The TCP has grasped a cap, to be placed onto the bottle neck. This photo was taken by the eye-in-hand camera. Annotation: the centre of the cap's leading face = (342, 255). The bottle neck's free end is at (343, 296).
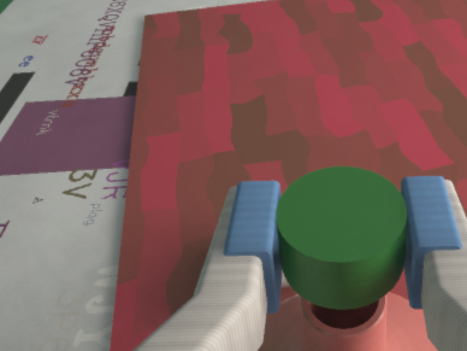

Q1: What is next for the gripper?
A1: It's lined up and straight, so slide it straight on.

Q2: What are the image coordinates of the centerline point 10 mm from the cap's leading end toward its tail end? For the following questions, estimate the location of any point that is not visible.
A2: (341, 218)

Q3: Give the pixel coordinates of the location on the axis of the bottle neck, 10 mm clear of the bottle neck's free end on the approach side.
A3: (342, 263)

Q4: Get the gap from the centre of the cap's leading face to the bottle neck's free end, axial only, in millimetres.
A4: 11.8 mm

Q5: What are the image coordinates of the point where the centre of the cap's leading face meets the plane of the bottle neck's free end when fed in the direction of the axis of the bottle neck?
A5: (343, 294)

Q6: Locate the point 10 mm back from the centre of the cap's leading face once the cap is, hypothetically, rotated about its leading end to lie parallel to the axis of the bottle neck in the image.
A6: (341, 218)
